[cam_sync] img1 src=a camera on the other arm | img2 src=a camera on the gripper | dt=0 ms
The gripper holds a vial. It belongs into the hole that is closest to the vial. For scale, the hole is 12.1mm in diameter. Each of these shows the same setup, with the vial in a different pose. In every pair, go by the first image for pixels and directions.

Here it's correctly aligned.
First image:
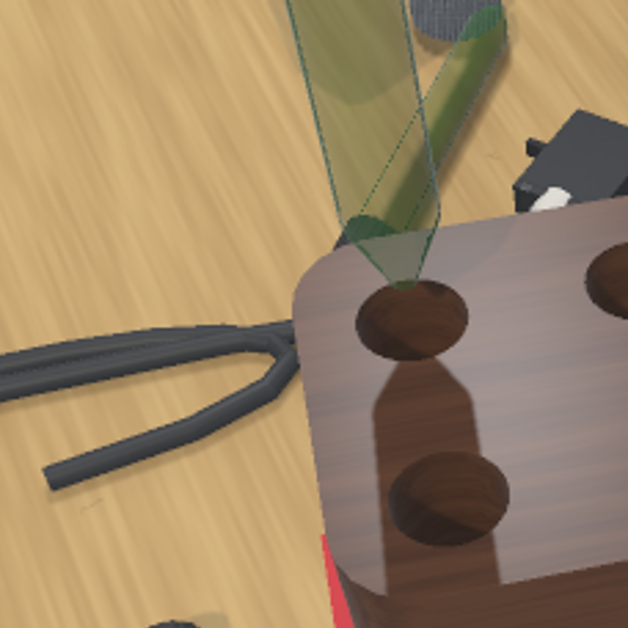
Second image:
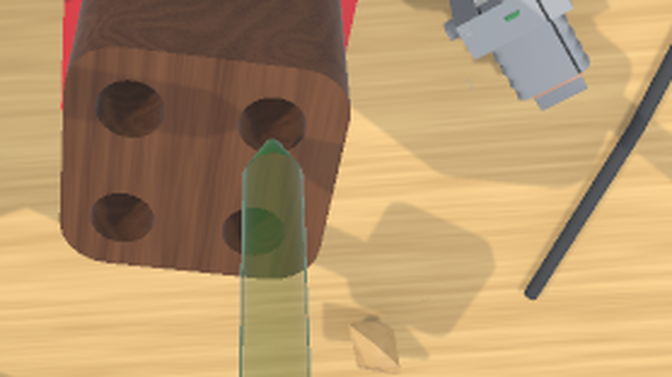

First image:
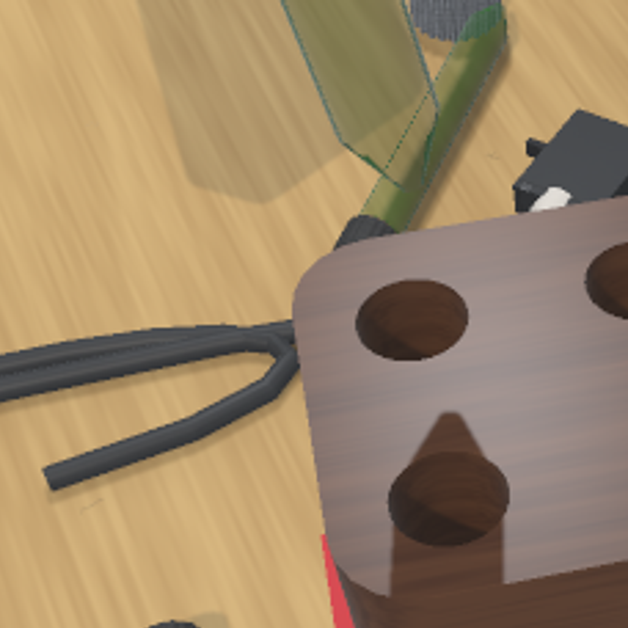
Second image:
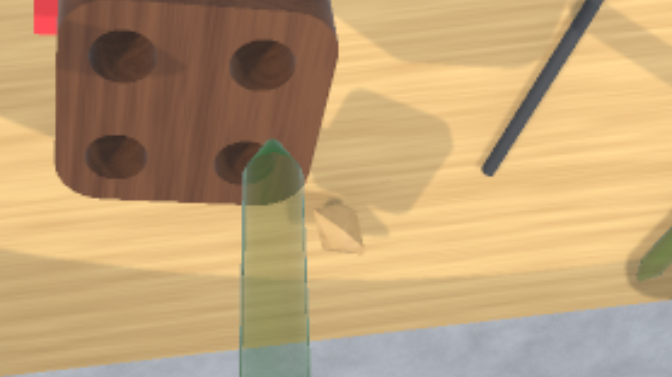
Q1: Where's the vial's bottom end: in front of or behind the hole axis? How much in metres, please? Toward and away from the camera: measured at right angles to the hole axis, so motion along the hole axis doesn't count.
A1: 0.0008 m behind

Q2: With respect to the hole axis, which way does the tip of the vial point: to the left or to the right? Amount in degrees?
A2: 7° right

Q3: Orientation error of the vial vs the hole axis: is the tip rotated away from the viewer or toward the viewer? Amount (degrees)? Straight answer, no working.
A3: 6° away
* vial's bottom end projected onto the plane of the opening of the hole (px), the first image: (435, 310)

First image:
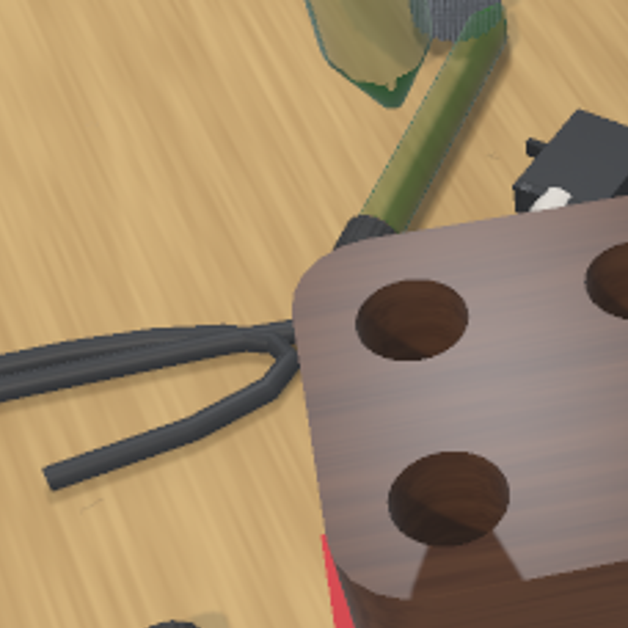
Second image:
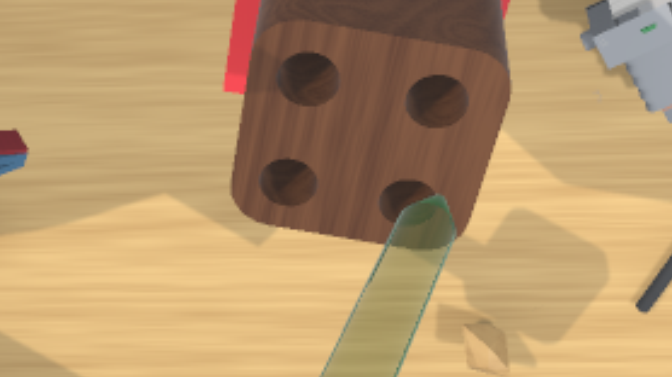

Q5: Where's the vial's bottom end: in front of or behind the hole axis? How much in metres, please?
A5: 0.0004 m behind

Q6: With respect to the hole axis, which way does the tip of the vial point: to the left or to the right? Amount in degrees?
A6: 3° right

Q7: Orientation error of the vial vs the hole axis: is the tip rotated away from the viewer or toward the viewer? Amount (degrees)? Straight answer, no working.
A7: 16° away
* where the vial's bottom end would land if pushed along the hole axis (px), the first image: (433, 313)

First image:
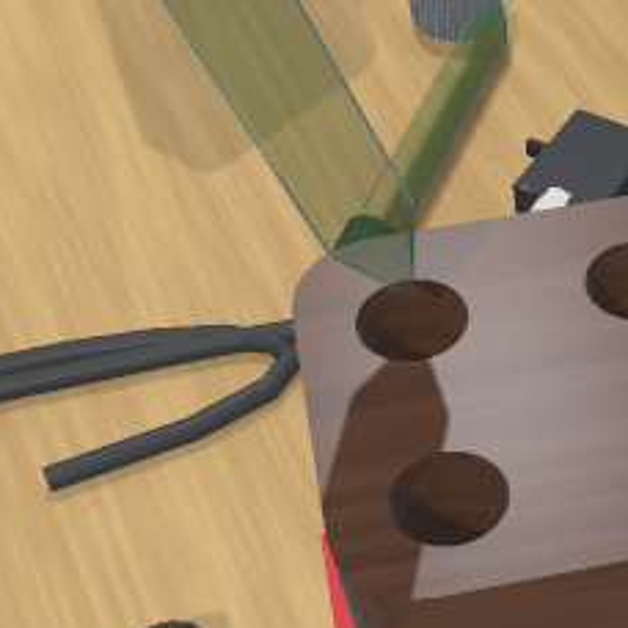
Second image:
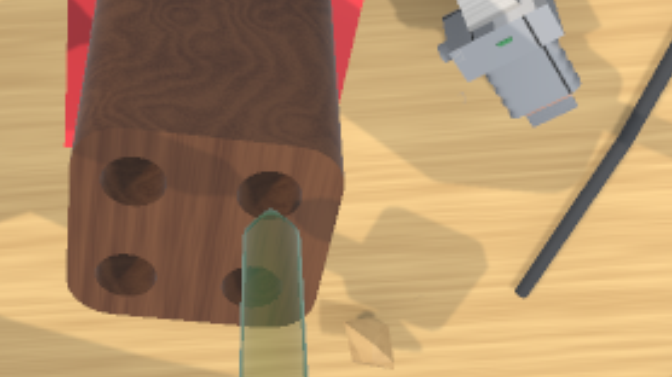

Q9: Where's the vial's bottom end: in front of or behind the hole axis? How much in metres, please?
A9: 0.0002 m behind

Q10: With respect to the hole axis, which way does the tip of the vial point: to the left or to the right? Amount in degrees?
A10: 14° right

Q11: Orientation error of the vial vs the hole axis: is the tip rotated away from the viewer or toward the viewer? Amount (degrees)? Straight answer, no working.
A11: 2° away
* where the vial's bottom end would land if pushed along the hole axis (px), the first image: (410, 318)
